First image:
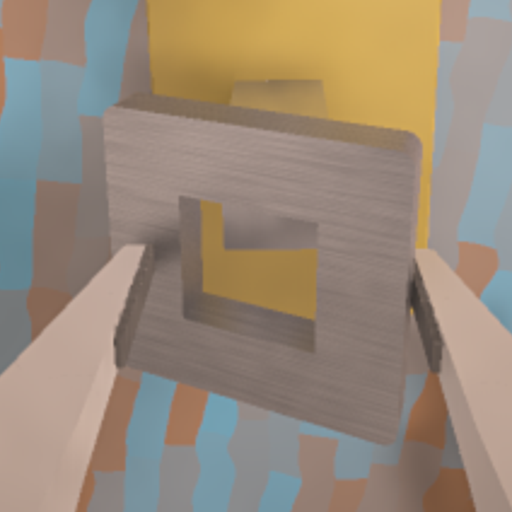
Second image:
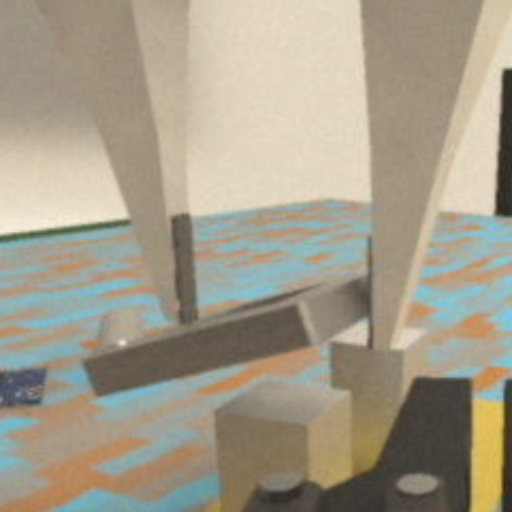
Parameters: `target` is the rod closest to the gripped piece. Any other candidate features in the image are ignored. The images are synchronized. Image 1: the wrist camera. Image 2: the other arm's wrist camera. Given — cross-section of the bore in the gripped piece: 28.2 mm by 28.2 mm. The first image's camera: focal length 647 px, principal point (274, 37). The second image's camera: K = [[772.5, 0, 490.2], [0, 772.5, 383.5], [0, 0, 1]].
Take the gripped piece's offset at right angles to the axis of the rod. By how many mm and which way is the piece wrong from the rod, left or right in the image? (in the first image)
2.8 mm left

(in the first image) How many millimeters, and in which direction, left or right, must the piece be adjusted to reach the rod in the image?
2.8 mm, right

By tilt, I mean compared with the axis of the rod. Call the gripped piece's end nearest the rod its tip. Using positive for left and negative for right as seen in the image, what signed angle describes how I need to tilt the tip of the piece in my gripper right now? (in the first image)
19.6°

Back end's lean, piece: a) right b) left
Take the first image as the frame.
b

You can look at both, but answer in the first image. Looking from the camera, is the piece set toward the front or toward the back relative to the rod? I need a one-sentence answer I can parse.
It is set toward the back.

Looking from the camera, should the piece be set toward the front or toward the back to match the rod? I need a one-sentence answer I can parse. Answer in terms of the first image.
It should be set toward the front.
